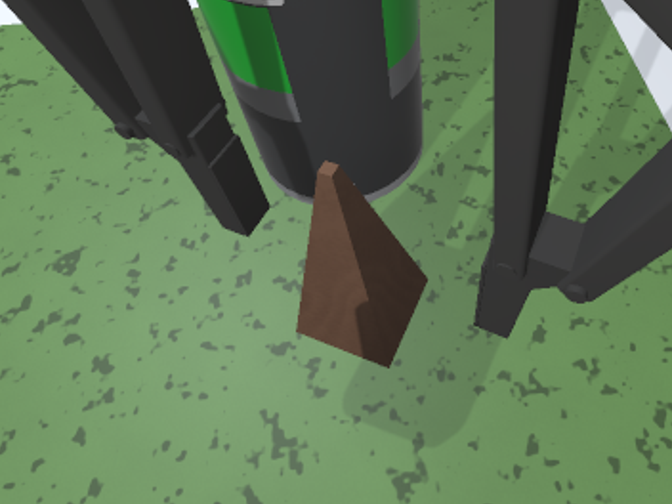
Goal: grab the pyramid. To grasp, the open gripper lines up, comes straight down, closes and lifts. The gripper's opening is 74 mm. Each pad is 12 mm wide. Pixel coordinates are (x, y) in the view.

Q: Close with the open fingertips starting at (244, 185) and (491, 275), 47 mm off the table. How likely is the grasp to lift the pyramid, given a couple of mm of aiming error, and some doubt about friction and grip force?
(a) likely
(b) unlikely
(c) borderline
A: a
